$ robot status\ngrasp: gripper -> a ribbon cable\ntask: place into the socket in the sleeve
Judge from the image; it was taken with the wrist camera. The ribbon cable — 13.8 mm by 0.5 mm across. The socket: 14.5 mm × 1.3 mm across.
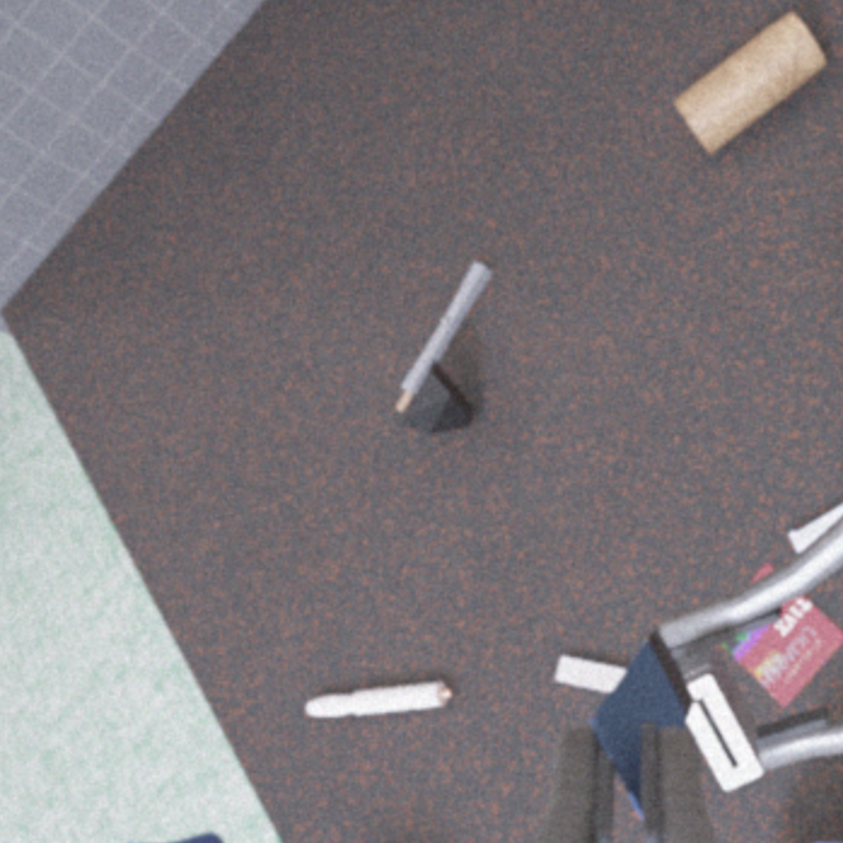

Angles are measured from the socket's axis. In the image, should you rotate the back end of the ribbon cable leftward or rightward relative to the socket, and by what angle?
Rightward, 6.5°
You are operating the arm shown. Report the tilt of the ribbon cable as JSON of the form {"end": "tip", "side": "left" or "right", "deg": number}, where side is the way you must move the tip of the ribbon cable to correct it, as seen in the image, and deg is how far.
{"end": "tip", "side": "left", "deg": 6.5}
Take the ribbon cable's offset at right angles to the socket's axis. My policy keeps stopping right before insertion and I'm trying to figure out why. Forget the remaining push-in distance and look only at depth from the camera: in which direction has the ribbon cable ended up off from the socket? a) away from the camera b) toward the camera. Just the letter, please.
b
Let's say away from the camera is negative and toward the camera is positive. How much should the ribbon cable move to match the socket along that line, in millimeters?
-17.2 mm
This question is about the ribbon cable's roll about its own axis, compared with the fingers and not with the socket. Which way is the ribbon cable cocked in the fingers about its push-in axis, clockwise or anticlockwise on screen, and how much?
anticlockwise, 28.8°
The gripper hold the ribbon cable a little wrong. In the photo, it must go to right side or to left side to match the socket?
Right side
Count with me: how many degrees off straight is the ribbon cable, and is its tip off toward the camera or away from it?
5.8 degrees, away from the camera.
